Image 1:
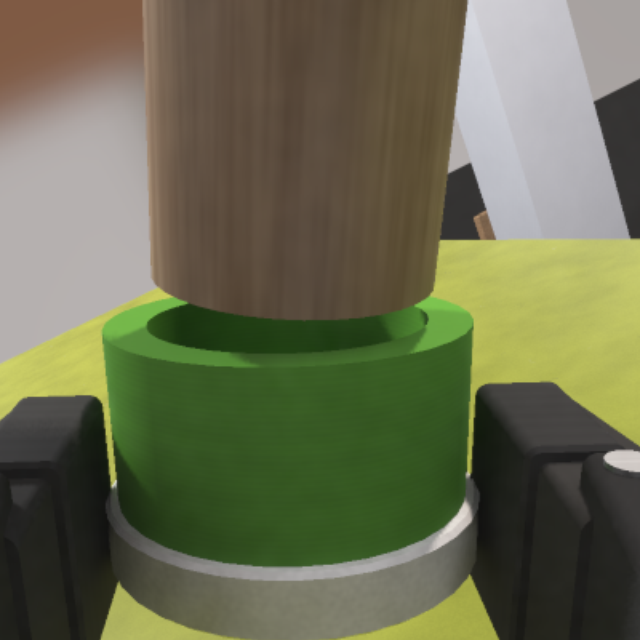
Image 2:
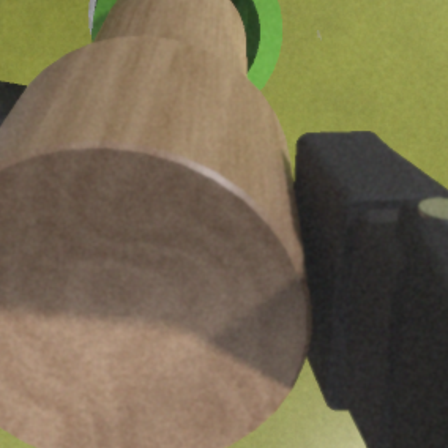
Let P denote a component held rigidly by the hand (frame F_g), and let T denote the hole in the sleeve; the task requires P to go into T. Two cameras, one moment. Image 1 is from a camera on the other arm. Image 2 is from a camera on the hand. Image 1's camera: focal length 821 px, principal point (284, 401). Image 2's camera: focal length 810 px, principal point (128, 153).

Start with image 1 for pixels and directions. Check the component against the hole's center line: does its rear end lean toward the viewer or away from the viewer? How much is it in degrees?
toward, 7°
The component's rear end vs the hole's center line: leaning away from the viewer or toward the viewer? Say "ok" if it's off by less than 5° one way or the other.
toward
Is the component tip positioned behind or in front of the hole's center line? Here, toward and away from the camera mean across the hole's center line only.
in front
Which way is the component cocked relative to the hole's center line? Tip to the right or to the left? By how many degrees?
left, 4°
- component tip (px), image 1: (292, 273)
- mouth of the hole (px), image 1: (287, 317)
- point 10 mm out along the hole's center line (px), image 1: (284, 225)
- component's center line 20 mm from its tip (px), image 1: (301, 68)
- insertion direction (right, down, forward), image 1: [0.03, 0.95, 0.31]
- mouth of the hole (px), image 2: (187, 36)
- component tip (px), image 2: (173, 45)
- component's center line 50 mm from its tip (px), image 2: (150, 146)
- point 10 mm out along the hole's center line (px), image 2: (190, 48)
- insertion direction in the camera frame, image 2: [0.00, -0.37, 0.93]
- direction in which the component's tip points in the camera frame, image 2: [0.12, -0.42, 0.90]
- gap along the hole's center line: 5.4 mm
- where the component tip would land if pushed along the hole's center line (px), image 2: (172, 39)
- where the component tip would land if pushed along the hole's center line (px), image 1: (294, 323)
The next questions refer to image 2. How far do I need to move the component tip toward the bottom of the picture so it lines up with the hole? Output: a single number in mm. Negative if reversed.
-0.6
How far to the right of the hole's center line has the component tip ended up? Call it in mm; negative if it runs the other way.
-3.2
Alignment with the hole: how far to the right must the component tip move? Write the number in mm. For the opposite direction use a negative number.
3.2
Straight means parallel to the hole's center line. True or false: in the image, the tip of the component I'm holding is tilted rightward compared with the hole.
True
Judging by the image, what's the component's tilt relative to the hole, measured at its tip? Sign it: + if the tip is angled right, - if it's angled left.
7°
